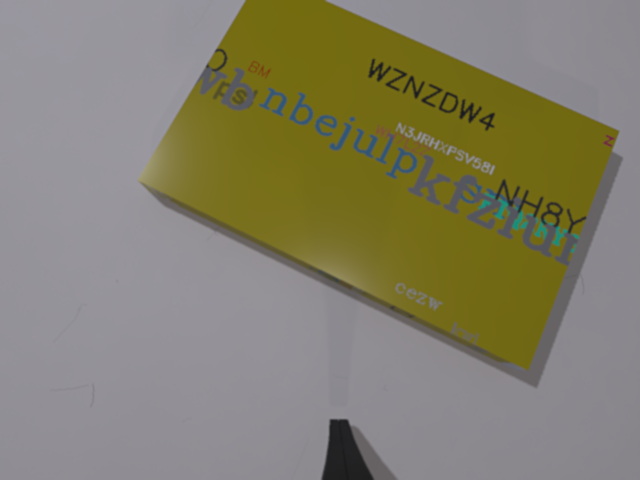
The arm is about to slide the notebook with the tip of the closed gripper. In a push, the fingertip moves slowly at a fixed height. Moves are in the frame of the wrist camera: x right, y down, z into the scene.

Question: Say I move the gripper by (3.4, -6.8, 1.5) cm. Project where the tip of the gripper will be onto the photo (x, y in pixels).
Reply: (433, 214)

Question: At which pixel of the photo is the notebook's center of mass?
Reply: (381, 161)

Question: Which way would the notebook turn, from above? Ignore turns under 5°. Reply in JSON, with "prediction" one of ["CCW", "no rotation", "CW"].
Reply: {"prediction": "CCW"}
